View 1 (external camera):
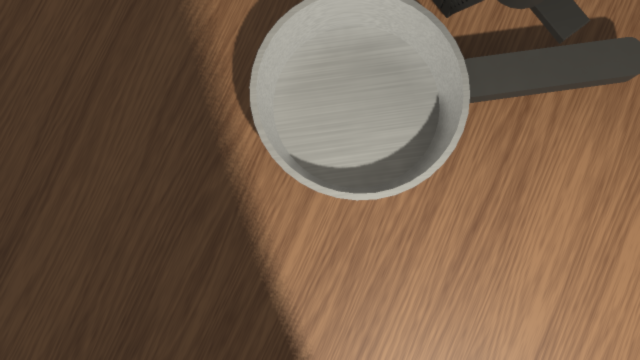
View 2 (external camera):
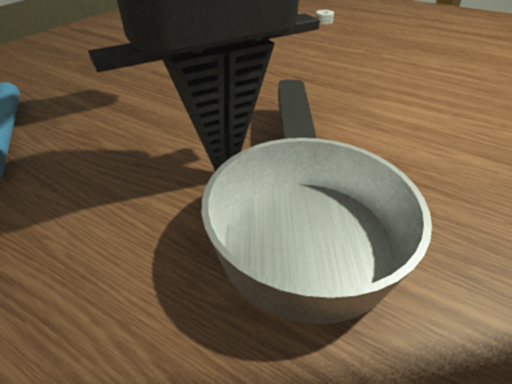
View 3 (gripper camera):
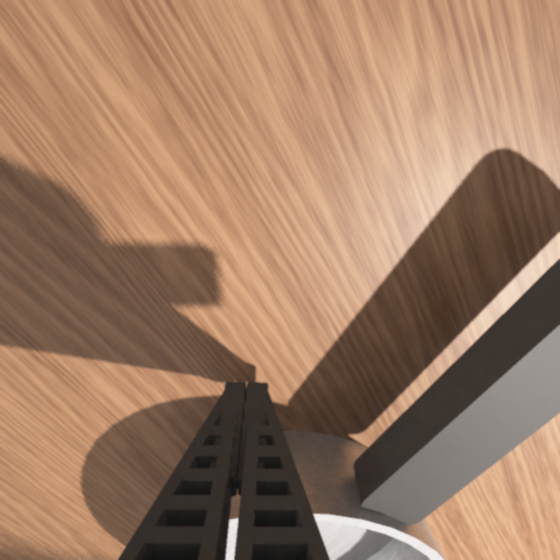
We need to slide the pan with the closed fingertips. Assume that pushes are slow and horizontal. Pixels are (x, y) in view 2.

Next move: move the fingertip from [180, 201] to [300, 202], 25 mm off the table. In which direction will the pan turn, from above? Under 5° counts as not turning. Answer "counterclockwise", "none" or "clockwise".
none
